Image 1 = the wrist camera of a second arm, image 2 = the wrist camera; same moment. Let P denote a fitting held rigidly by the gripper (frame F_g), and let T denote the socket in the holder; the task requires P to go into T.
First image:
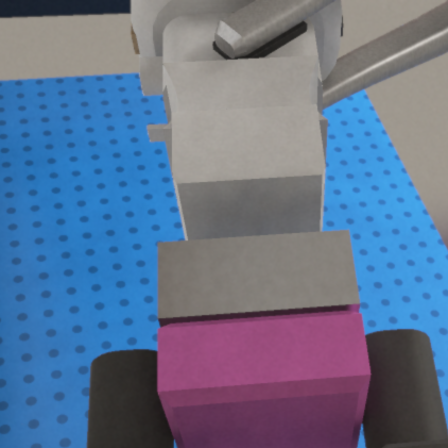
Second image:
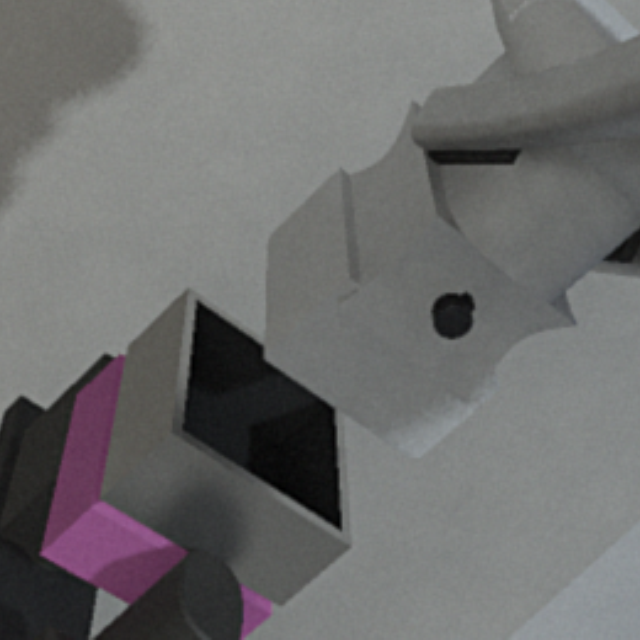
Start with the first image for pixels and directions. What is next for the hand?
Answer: It's lined up and straight, so push it straight in.
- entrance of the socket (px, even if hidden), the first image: x=258, y=287
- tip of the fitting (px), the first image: x=253, y=223
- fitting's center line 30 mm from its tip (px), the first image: x=244, y=105
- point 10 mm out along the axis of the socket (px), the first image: x=254, y=241
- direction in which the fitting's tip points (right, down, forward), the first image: [0.10, 0.86, -0.50]
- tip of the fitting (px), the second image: x=334, y=347
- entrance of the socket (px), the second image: x=266, y=410
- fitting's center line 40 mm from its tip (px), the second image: x=548, y=152
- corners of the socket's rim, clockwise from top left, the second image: x=196, y=298, x=334, y=394, x=342, y=532, x=182, y=430
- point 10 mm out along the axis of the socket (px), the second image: x=315, y=365
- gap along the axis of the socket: 14.0 mm
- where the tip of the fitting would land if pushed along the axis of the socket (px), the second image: x=266, y=410
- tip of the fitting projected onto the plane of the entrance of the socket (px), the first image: x=258, y=287
